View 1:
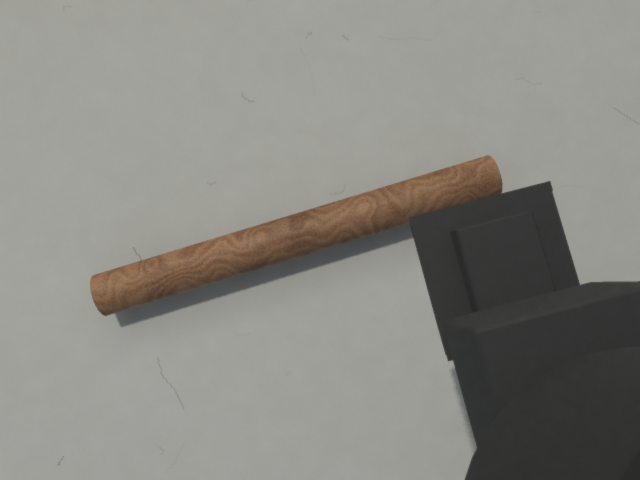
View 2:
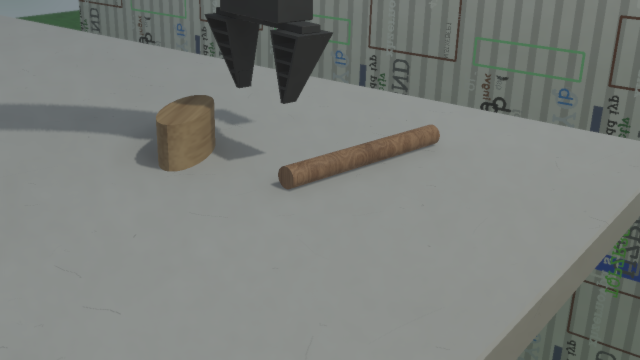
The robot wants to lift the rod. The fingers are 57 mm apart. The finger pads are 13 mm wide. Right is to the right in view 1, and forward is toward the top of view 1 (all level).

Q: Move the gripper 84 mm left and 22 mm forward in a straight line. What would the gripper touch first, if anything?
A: Nothing
